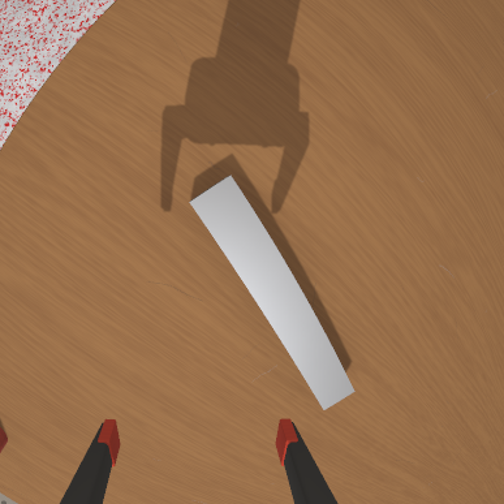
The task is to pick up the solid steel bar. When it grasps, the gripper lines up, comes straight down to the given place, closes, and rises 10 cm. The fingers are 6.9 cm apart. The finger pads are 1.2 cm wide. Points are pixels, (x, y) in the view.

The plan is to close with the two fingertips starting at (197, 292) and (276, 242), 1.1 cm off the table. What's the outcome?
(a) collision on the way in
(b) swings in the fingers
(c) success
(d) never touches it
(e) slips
b
